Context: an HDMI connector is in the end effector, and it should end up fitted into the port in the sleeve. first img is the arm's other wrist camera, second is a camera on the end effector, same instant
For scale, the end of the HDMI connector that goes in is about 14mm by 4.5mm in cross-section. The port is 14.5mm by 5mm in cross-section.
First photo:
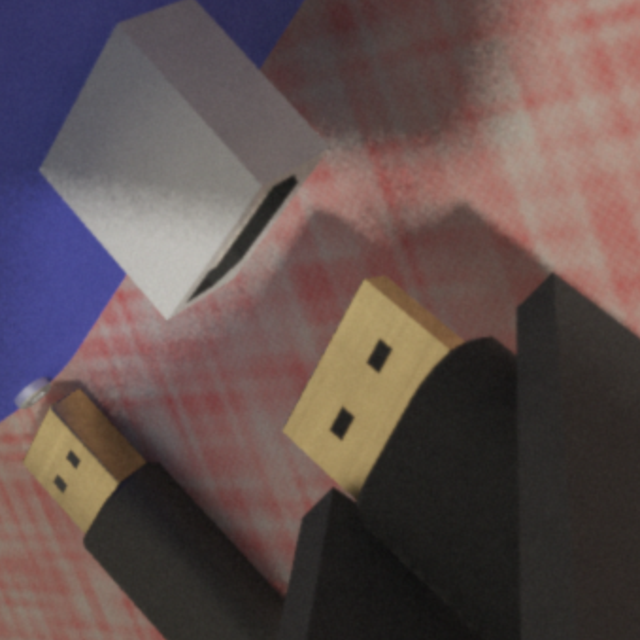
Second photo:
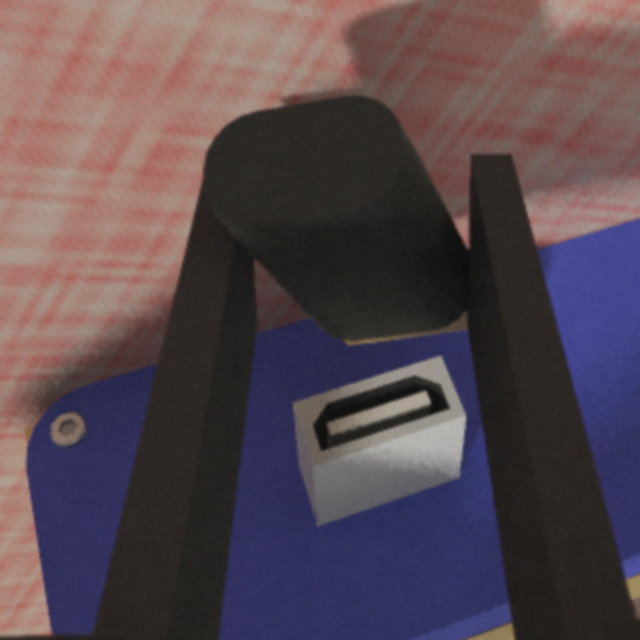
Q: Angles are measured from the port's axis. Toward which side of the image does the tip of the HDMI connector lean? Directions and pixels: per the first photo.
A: Left
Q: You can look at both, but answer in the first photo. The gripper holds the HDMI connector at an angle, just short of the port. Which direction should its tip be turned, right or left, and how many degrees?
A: Right, 7 degrees
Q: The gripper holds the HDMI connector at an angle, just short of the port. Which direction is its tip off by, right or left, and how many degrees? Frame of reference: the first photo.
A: Left, 7 degrees
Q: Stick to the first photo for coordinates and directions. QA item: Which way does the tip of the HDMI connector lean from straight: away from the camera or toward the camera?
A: The tip leans 18° away from the camera.
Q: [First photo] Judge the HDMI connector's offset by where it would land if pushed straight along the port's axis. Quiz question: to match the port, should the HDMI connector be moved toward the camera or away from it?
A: Toward it
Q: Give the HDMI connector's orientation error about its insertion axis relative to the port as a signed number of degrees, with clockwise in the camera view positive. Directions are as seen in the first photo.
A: 18°
